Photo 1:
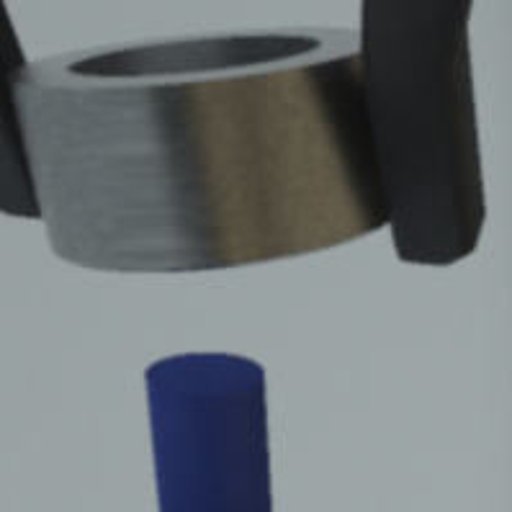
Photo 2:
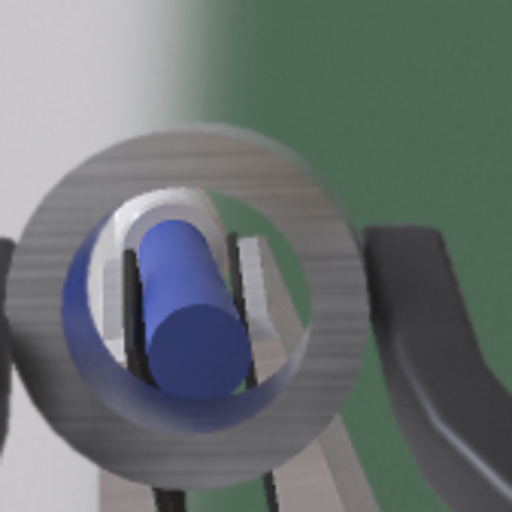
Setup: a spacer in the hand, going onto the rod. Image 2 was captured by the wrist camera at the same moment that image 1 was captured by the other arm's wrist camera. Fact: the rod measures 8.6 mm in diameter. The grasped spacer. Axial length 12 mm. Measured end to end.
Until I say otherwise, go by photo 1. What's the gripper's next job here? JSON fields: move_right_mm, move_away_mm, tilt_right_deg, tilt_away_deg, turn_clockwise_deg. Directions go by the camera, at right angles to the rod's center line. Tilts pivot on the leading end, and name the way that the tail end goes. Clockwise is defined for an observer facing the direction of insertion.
{"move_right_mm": -2.5, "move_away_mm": -6.7, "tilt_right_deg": 7, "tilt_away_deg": -4, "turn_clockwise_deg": 0}

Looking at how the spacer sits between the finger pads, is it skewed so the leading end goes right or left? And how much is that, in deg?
Right, 8 degrees
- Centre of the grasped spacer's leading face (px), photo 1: x=229, y=225
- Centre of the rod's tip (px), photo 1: x=205, y=372
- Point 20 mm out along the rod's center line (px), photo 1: x=182, y=88
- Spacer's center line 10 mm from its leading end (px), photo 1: x=202, y=84
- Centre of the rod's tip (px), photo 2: x=199, y=355
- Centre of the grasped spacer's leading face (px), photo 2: x=201, y=286
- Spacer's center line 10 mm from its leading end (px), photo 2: x=188, y=307
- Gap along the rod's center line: 8.9 mm
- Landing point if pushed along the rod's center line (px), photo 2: x=195, y=270
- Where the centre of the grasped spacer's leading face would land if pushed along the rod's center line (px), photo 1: x=237, y=340
